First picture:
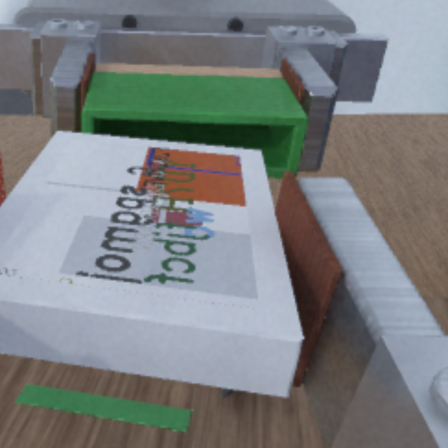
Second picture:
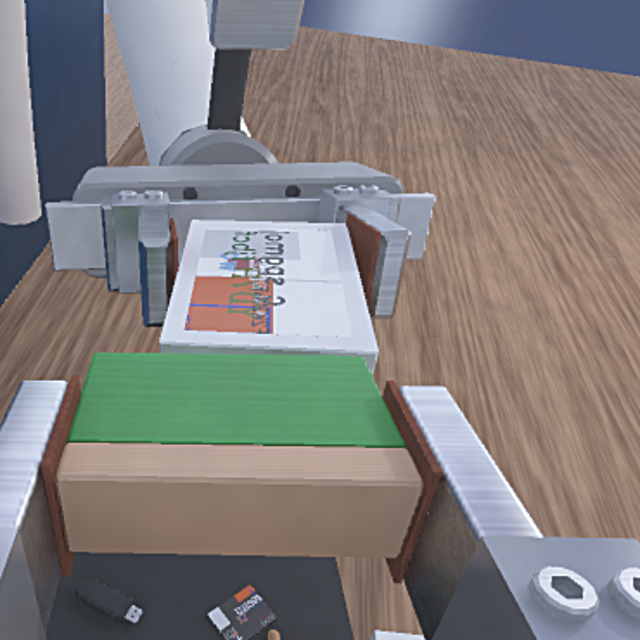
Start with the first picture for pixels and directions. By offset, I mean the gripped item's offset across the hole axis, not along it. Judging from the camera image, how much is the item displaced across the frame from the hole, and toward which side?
8 mm toward the left

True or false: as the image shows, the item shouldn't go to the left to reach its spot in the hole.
True

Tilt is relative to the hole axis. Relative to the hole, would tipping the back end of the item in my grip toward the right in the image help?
Yes

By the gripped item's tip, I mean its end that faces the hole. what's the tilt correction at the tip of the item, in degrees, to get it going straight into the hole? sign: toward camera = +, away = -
+6°

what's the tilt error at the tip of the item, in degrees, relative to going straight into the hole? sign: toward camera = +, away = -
-6°

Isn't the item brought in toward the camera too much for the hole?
Yes
